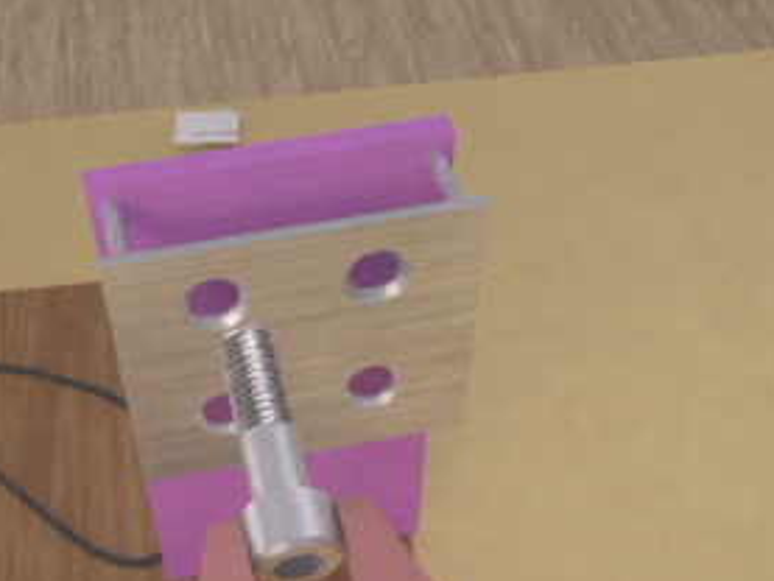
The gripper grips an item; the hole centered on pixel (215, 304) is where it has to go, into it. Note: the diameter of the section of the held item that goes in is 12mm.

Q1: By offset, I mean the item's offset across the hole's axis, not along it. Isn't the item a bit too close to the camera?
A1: Yes
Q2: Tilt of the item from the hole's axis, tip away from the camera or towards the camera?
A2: Towards
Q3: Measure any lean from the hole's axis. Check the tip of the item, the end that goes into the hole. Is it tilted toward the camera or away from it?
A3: Toward the camera
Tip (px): (244, 342)
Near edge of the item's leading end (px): (240, 325)
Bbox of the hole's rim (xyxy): [188, 284, 241, 324]
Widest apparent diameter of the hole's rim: 54 px
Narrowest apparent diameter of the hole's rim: 39 px
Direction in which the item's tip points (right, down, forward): [-0.21, -0.84, 0.49]
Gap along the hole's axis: 41 mm
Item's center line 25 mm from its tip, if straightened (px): (268, 430)
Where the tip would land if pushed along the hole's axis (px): (211, 217)
